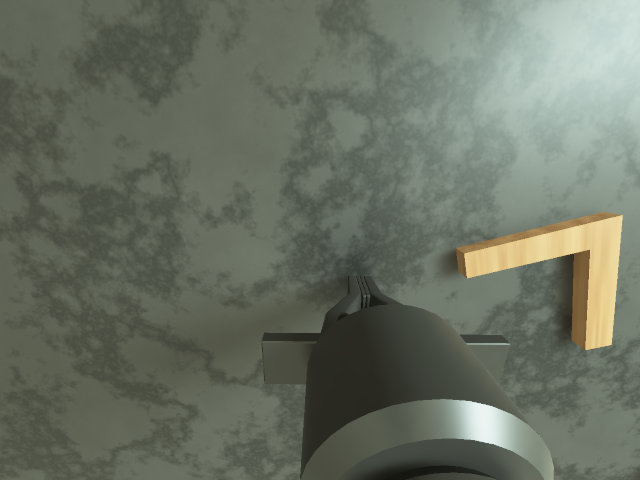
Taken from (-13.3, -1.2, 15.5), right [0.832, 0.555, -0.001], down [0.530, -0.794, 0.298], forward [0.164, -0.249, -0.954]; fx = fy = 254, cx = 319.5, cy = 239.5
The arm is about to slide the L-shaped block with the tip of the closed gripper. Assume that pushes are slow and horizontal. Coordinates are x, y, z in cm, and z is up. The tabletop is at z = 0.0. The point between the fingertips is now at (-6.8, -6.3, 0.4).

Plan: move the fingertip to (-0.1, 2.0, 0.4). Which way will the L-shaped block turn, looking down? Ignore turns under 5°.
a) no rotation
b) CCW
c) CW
c

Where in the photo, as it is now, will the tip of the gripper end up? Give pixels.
(524, 239)

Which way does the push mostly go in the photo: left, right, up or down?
right

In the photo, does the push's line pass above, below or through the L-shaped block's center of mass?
Above it
